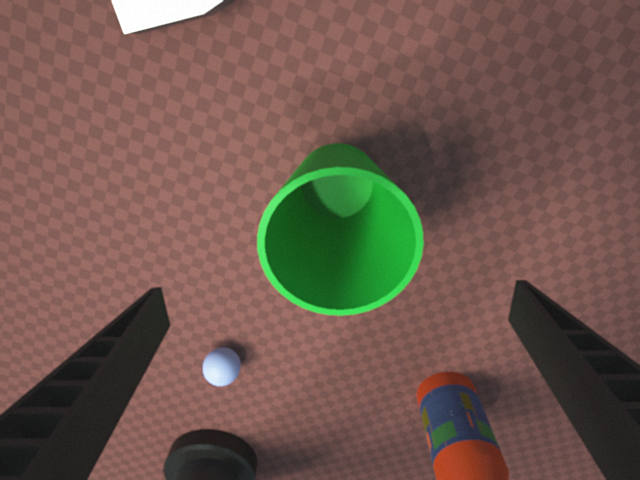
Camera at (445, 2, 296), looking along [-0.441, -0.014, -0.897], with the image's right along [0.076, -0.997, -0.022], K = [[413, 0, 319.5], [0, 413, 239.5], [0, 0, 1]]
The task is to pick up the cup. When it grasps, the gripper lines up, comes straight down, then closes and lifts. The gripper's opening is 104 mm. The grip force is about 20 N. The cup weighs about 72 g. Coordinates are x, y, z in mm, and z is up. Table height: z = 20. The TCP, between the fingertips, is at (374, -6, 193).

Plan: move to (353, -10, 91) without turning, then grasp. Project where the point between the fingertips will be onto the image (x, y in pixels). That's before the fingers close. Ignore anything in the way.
(337, 226)

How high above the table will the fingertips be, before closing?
71 mm

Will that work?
Yes.

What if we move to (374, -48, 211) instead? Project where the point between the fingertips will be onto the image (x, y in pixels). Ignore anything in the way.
(493, 354)

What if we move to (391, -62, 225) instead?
(600, 343)

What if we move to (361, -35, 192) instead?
(422, 341)
